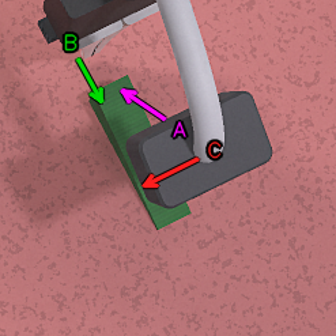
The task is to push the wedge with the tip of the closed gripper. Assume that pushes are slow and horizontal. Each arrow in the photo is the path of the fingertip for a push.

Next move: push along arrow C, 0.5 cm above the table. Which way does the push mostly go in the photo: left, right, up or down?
left

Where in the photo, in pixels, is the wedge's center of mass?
(132, 137)

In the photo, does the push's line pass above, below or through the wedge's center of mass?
Below it

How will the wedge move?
It slides, and turns clockwise by about 25° (seen from above).
